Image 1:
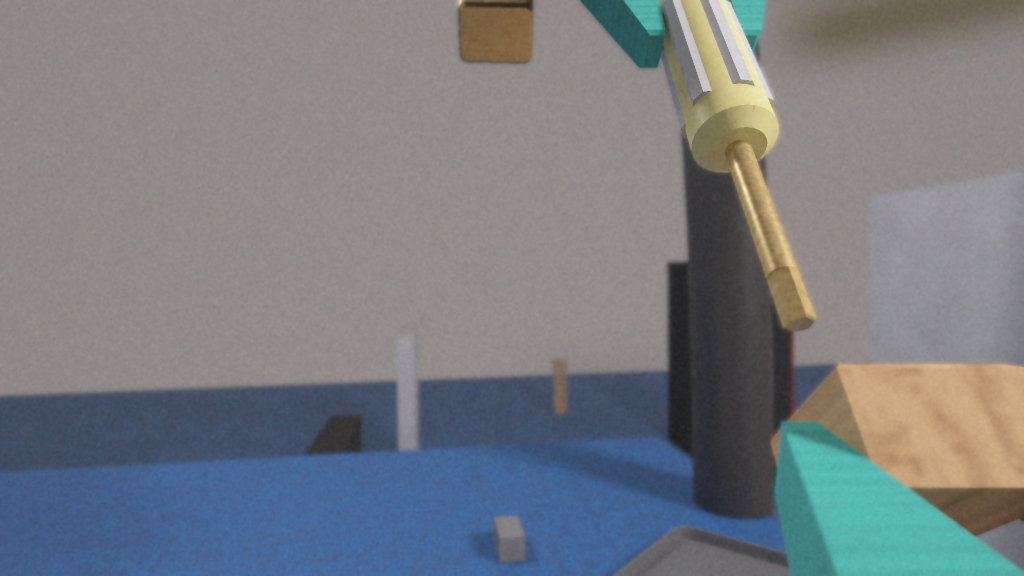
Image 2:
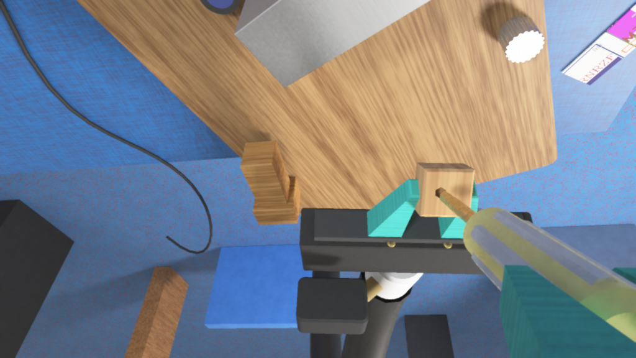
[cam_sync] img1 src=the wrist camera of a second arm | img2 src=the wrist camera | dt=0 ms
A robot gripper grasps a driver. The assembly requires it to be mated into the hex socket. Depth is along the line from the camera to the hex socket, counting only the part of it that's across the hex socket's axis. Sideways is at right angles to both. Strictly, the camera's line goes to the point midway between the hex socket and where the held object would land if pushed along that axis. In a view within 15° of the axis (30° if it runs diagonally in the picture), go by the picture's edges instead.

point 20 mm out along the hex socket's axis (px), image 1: [811, 287]
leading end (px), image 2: [444, 196]
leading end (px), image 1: [800, 324]
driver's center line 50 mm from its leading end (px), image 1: [729, 127]
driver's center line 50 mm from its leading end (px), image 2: [497, 239]

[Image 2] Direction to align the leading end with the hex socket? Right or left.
right
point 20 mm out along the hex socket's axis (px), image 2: [455, 205]

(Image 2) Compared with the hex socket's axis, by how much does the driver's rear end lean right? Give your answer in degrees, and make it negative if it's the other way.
0.0
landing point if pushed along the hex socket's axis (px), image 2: [435, 188]
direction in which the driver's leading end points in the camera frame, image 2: [0.02, -0.21, 0.98]
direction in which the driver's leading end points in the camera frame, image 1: [0.00, 0.79, -0.61]

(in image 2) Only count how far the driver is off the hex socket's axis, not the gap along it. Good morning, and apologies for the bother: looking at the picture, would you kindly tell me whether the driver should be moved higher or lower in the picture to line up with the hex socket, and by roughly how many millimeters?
Lower, by 2.2 mm

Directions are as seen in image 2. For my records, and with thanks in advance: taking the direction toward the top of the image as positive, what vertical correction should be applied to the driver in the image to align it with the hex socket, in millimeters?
-2.2 mm

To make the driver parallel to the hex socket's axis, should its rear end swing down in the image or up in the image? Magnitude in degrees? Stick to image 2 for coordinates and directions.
down, 1.2 deg
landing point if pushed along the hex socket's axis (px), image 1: [828, 408]
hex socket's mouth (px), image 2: [440, 192]
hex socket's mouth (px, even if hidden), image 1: [854, 401]
